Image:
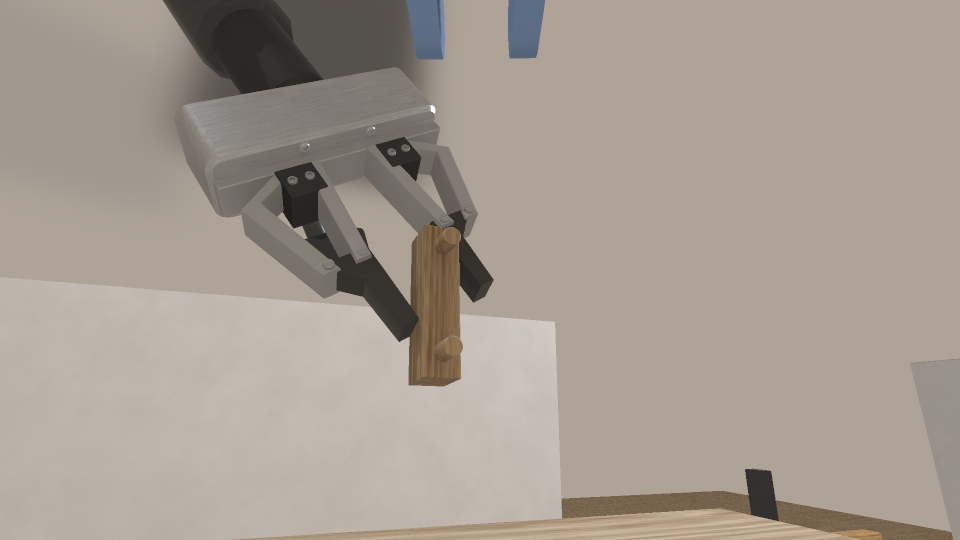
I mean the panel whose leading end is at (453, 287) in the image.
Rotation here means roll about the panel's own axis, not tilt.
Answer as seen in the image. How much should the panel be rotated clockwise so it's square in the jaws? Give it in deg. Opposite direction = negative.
-31
